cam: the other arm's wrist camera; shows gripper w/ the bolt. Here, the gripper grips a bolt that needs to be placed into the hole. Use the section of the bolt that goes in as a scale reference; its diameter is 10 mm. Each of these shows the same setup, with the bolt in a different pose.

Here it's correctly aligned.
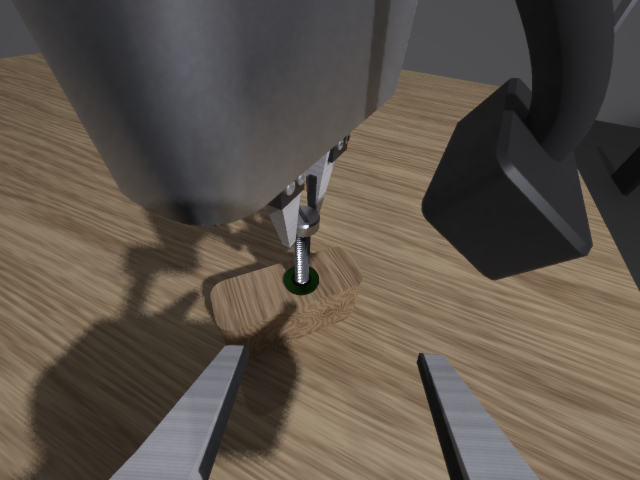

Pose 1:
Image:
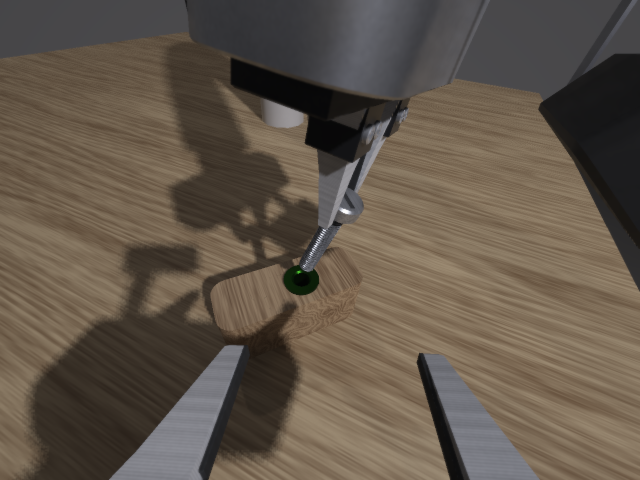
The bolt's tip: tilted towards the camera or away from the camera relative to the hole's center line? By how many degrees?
4 deg away
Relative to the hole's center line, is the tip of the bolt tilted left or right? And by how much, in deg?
18 deg left
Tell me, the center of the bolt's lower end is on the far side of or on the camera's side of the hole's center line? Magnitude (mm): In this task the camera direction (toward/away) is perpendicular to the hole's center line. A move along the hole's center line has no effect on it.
7 mm to the camera's side
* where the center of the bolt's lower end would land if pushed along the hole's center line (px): [305, 286]
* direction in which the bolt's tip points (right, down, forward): [-0.37, 0.61, 0.70]
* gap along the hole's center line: 22 mm

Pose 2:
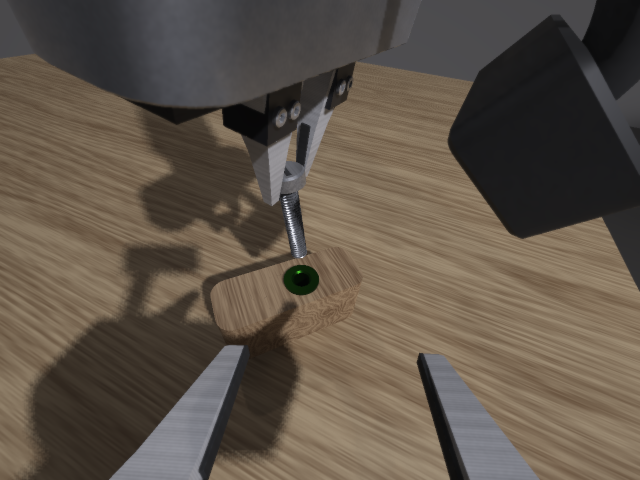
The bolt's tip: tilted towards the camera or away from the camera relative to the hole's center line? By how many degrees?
2 deg towards
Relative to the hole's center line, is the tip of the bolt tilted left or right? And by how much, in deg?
7 deg right
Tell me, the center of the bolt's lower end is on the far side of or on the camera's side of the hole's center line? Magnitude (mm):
0 mm
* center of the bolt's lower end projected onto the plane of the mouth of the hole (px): [299, 278]
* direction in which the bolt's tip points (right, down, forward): [0.07, 0.72, 0.69]
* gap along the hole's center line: 26 mm

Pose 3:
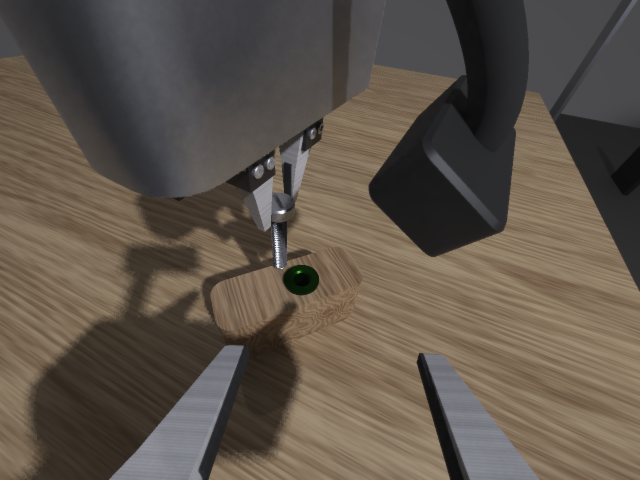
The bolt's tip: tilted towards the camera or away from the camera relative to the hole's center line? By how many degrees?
1 deg away
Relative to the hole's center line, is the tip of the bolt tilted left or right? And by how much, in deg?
2 deg left
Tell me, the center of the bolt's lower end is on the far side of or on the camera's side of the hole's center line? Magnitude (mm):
13 mm to the far side
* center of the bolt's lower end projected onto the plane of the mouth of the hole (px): [280, 264]
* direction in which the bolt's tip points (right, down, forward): [-0.09, 0.68, 0.72]
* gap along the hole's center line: 0 mm
